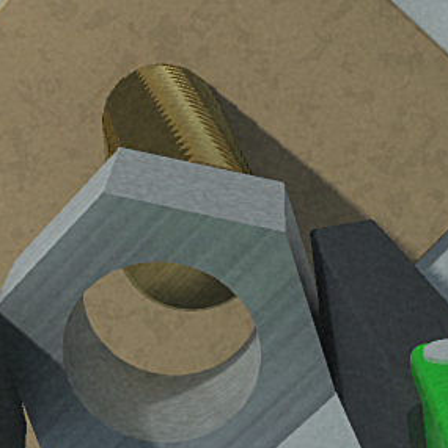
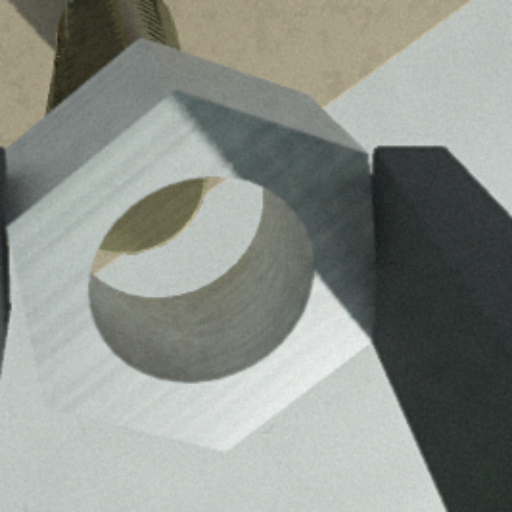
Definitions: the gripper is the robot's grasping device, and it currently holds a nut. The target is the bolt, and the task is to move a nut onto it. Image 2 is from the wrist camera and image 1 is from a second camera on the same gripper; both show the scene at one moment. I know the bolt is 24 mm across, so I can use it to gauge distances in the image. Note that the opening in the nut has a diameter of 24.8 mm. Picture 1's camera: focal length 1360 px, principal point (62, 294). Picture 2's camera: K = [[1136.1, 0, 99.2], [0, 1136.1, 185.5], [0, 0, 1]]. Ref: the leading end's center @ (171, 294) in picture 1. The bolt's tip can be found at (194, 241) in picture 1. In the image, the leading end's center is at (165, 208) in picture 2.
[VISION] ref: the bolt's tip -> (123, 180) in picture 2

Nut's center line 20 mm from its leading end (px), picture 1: (160, 353)
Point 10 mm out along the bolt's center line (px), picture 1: (200, 263)
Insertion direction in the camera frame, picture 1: [0.00, -0.35, 0.94]
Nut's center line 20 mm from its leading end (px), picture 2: (201, 282)
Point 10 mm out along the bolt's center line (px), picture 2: (125, 209)
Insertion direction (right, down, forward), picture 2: [0.00, -0.38, 0.93]
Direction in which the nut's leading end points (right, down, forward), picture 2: [-0.14, -0.38, 0.91]
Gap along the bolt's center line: 14 mm
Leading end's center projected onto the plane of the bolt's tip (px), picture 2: (159, 165)
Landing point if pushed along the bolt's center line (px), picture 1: (164, 259)

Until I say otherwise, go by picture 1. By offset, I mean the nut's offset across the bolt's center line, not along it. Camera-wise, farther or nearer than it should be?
Farther

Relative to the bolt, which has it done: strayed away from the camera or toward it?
away

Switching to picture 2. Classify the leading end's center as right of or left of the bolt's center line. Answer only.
Right

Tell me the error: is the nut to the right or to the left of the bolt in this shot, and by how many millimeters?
To the right, 5 millimeters
